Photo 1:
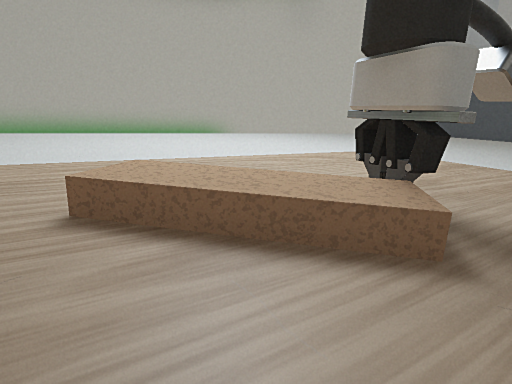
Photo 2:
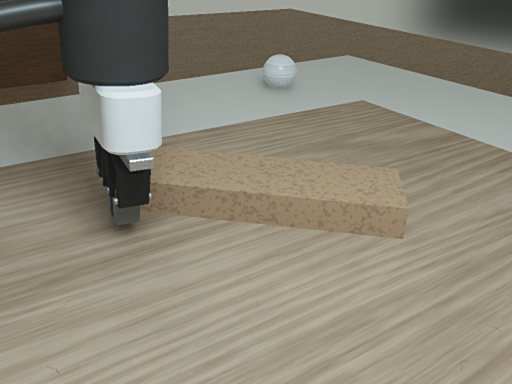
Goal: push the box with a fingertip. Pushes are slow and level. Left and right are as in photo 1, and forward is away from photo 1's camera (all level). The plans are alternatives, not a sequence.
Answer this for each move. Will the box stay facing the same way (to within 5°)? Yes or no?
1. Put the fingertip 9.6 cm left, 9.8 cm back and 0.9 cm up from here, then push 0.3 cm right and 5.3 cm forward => Yes
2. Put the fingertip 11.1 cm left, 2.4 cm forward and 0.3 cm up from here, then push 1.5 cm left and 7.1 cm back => No
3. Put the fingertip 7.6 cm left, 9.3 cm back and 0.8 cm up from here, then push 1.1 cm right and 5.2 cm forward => No
